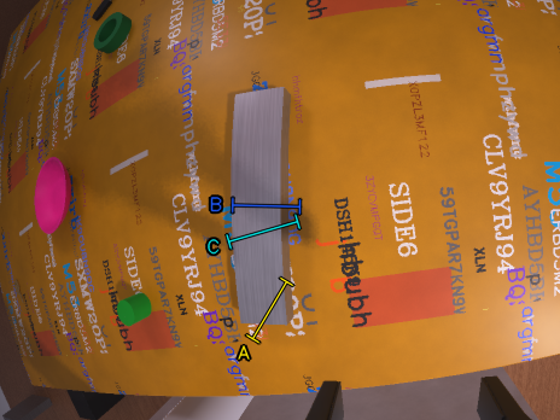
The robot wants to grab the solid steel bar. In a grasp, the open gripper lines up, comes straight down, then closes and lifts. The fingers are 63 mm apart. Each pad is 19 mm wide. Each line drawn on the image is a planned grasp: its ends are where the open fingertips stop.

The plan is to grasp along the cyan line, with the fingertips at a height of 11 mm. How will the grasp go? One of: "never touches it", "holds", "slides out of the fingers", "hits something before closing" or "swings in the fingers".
swings in the fingers
